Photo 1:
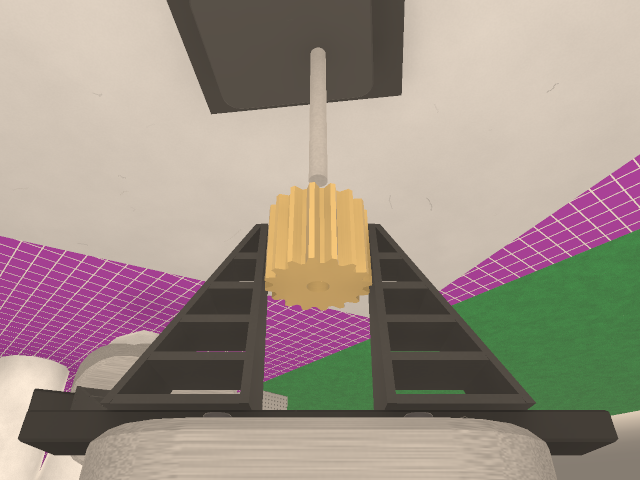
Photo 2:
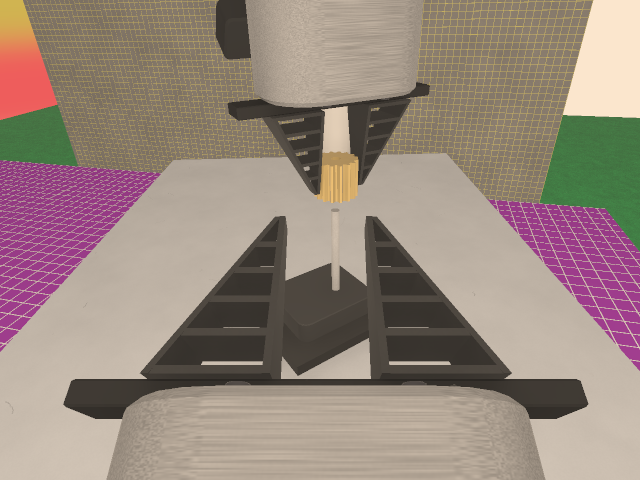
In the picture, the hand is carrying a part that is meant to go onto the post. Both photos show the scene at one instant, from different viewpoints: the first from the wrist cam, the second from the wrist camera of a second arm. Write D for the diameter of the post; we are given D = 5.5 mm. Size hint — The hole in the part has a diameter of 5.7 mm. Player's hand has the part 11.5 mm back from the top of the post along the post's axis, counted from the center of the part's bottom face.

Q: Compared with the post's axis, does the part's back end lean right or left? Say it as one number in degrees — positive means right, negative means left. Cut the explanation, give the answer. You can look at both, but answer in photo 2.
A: 0.0

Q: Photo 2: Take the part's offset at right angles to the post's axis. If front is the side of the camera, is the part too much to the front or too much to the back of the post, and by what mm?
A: Too much to the front, 0.9 mm.

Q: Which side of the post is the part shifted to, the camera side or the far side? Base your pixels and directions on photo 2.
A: The camera side, 0.9 mm.

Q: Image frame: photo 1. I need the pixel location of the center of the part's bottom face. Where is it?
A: (318, 214)

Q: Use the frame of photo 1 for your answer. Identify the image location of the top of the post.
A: (318, 180)

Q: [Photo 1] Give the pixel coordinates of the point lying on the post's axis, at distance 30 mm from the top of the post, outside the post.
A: (318, 270)

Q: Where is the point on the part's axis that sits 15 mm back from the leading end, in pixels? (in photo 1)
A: (318, 260)

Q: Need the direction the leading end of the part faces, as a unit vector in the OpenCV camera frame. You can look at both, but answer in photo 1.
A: [0.00, -0.83, 0.56]

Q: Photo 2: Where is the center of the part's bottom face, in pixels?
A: (335, 193)

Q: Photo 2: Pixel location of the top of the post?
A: (335, 210)

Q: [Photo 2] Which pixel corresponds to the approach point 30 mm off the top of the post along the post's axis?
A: (334, 164)

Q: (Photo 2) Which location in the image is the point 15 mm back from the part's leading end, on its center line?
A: (335, 170)

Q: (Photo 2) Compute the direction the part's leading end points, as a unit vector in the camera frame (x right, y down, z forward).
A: [0.02, 0.87, 0.49]

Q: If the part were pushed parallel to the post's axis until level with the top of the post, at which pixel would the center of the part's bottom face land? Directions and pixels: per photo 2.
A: (335, 210)

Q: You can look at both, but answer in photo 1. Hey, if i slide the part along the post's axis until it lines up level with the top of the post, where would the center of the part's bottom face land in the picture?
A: (318, 183)
